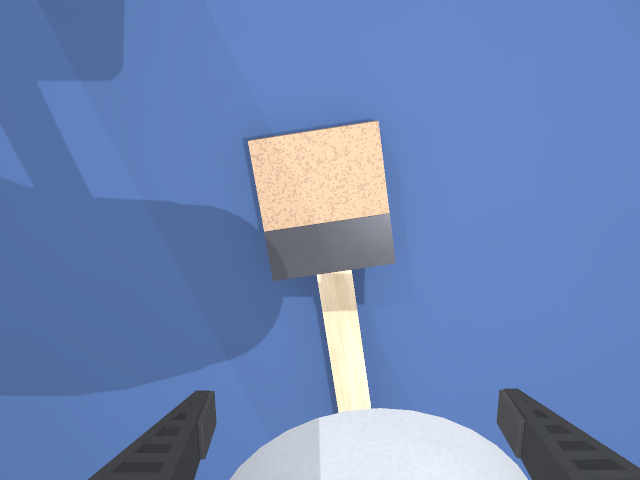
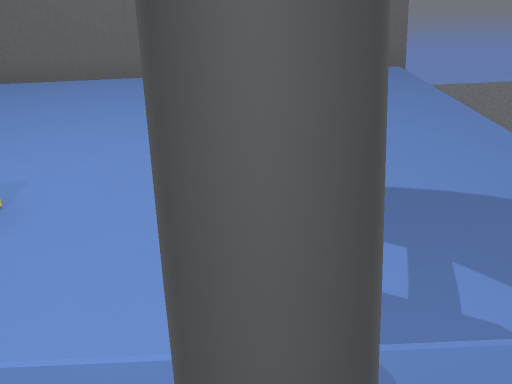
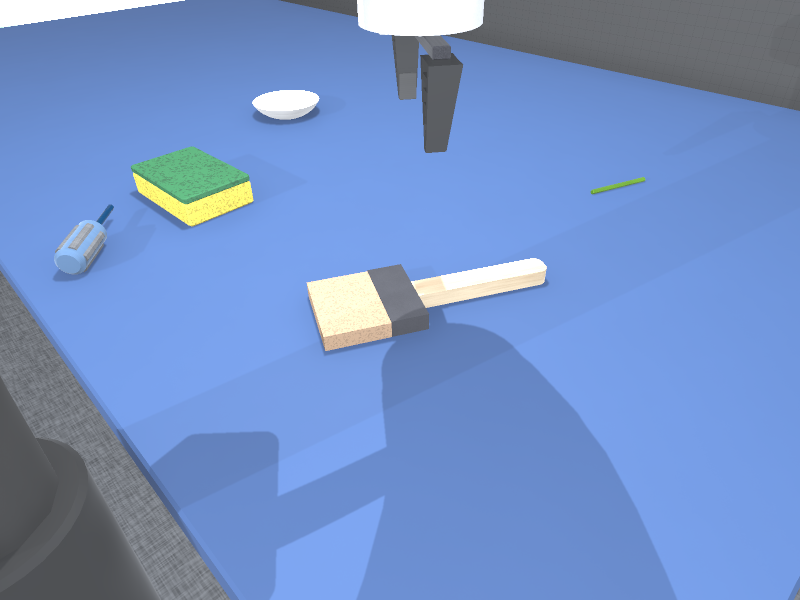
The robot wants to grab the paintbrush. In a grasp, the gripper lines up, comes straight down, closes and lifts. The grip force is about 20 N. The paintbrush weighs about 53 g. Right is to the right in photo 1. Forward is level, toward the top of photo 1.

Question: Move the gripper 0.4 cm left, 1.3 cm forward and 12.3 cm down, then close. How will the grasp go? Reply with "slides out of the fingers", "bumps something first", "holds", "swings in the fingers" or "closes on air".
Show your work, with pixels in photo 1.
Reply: Open fingertips: (252, 251) and (411, 250)
Their height above the table: 0.7 cm
Way in: clear.
The fingers overlap it by 0.6 cm from their tips.
Width at the pads: 6.4 cm
Once gripped, the pads press on it head-on.
Weight: about 53 g
Center of mass: (331, 256), 0.2 cm horizontally from the middle of where it's gripped
The pads can hold that.
Answer: holds

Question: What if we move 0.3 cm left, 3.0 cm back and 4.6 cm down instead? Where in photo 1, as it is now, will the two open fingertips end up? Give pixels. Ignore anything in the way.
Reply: (235, 410) and (444, 408)

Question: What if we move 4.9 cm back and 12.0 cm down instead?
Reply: (263, 364) and (415, 363)
